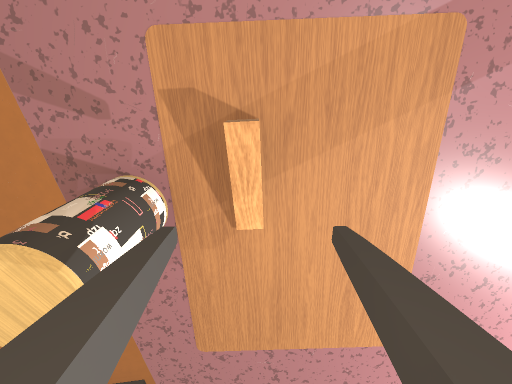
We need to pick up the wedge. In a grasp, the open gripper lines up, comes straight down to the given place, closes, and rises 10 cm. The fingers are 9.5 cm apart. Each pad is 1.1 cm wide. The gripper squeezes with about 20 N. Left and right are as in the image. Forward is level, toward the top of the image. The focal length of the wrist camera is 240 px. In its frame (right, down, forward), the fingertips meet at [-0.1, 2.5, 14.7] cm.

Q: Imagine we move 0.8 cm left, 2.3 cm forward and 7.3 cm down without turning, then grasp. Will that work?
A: Yes

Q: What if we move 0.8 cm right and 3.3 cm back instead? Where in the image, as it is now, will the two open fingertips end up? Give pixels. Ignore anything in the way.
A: [194, 277] and [338, 276]

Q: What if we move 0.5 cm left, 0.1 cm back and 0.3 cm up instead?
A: [167, 238] and [325, 237]
